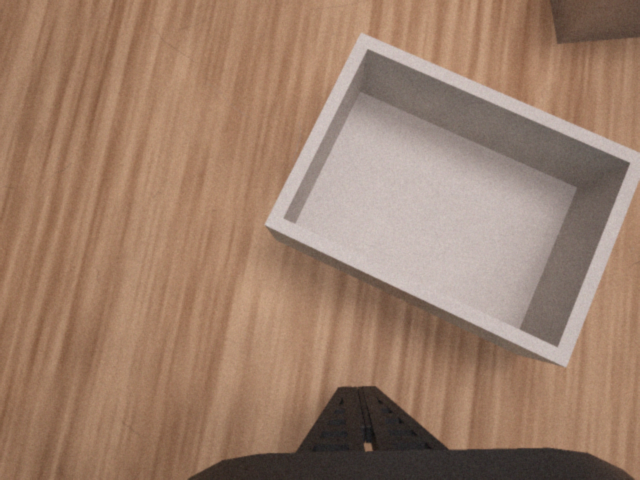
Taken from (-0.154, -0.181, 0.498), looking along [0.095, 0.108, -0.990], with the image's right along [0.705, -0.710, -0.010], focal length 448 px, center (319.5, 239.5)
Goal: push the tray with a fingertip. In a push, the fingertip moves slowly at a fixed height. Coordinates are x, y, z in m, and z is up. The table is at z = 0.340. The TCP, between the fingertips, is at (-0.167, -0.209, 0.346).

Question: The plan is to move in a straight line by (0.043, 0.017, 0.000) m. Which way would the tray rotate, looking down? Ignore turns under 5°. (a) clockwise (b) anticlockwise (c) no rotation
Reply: c

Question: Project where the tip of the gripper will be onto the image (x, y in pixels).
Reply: (410, 263)
